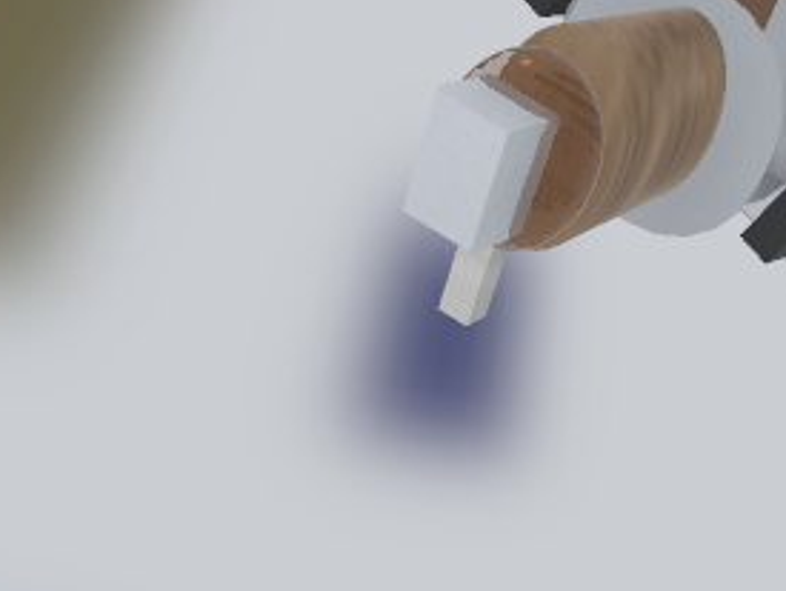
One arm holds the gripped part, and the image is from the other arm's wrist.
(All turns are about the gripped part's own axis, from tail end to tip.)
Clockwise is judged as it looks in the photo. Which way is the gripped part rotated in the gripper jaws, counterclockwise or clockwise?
counterclockwise
